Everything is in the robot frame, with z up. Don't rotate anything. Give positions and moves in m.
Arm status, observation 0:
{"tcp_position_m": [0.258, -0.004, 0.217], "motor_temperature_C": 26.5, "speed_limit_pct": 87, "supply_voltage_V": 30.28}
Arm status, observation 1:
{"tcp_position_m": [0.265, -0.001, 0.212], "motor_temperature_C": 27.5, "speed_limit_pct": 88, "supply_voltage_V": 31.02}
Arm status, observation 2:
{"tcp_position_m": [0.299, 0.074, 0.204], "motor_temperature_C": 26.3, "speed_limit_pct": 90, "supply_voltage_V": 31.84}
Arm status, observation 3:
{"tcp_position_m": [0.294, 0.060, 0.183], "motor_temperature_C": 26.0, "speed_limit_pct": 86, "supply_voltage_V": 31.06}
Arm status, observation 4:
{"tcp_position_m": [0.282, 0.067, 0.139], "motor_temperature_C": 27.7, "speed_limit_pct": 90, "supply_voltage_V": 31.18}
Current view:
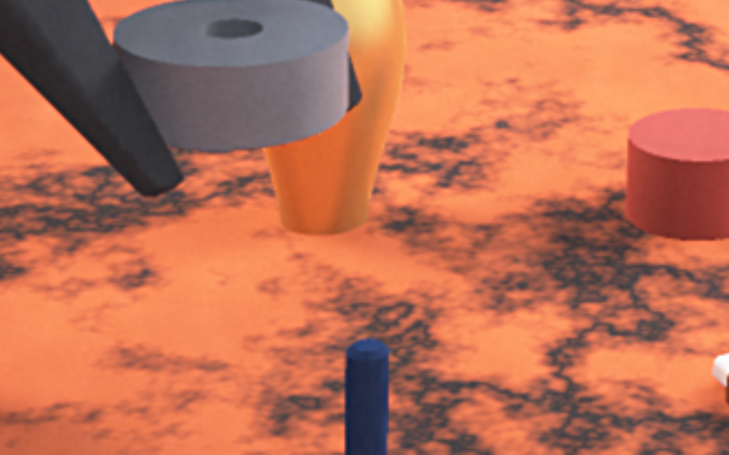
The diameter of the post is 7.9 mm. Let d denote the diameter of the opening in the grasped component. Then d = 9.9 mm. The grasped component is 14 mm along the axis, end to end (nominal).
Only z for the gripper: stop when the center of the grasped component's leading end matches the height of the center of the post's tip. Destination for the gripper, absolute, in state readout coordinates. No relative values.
[0.282, 0.067, 0.080]
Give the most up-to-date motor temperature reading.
27.7 C
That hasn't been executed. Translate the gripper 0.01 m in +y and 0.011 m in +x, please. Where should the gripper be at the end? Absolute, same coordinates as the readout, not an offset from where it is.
[0.293, 0.077, 0.139]
